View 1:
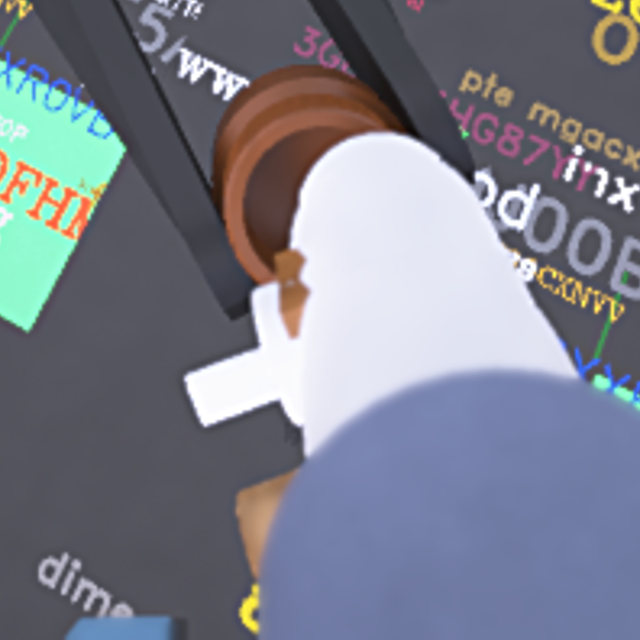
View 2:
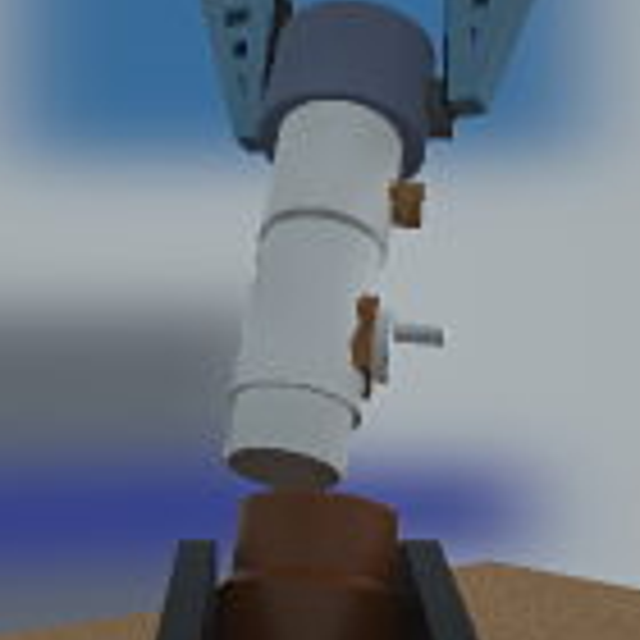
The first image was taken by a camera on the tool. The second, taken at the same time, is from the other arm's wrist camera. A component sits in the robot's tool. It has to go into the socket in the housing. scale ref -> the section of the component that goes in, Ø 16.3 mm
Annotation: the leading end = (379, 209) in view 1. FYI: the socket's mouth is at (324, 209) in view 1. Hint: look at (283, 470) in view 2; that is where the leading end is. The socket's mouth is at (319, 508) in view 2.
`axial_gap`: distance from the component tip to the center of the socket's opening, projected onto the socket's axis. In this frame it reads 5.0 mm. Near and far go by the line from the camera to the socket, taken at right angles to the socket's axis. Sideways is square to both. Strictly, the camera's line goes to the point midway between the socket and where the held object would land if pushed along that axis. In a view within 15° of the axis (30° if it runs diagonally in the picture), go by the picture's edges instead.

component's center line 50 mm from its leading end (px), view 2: (337, 161)
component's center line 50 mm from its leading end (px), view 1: (487, 561)
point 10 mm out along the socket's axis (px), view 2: (325, 435)
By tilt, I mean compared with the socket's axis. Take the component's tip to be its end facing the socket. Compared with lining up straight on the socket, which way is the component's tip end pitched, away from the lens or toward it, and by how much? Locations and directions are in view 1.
Toward the lens, 6°
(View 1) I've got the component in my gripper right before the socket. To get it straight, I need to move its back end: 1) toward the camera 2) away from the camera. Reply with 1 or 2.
1
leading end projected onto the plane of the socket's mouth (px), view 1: (372, 196)
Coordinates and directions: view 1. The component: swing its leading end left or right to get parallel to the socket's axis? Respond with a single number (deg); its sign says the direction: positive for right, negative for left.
-4
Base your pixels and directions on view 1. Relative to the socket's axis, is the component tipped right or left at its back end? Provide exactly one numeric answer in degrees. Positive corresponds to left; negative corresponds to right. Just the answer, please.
+4
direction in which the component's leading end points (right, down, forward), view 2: [-0.17, 0.88, -0.45]
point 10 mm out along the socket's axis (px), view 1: (334, 237)
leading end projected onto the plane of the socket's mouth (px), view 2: (280, 507)
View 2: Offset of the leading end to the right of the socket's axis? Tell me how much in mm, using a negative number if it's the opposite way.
-5.1
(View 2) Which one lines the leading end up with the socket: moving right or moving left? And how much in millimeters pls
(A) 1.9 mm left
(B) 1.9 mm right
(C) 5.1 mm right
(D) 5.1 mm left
C
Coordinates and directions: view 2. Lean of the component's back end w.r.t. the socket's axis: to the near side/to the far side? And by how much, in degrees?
far side, 5°
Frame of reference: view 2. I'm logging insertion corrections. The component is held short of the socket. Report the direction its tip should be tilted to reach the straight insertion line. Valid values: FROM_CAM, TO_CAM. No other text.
FROM_CAM
